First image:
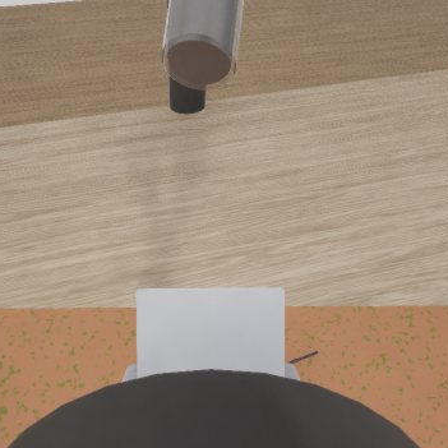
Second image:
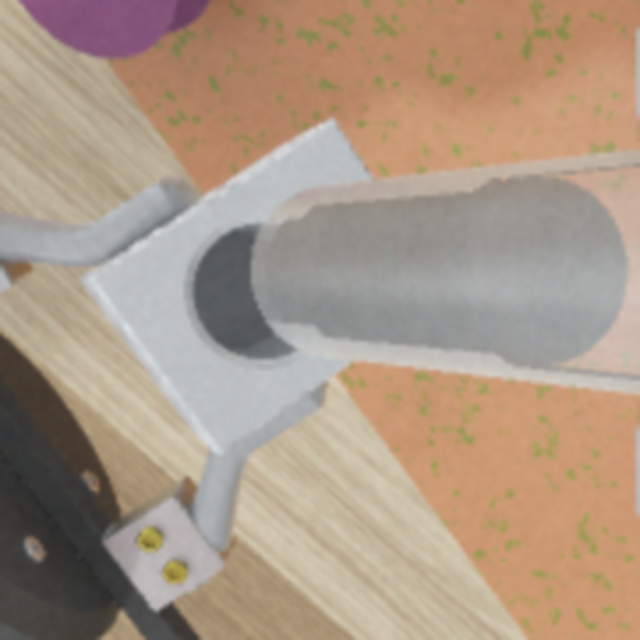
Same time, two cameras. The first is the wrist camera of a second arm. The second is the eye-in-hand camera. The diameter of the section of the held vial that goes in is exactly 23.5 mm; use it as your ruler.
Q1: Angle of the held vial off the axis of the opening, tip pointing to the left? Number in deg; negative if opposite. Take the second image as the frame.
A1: 12

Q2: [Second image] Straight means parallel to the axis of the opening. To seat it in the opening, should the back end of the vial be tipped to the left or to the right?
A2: left

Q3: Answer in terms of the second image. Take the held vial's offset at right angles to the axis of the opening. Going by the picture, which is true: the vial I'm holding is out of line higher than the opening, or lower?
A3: higher

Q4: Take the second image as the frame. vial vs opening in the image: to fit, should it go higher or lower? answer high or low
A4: low

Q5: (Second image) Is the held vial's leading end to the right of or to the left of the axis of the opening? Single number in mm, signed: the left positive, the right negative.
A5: 0.1

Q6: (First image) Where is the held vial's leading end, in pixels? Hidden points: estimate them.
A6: [198, 67]

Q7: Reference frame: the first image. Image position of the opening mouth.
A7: [209, 288]

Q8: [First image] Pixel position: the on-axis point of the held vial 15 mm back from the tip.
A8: [203, 24]

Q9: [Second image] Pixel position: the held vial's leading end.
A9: [332, 270]

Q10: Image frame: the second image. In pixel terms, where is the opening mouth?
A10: [265, 291]

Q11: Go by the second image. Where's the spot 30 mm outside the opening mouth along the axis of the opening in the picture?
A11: [291, 292]

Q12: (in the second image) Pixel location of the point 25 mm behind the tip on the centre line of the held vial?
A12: [407, 270]

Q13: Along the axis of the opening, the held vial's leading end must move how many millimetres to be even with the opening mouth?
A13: 69.0 mm

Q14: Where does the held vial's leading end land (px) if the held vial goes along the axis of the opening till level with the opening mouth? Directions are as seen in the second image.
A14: [264, 272]

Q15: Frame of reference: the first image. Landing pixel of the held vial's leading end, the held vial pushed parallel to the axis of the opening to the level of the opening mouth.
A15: [200, 288]

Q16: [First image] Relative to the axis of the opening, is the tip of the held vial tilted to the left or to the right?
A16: Left

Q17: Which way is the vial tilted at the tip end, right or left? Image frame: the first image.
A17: Left
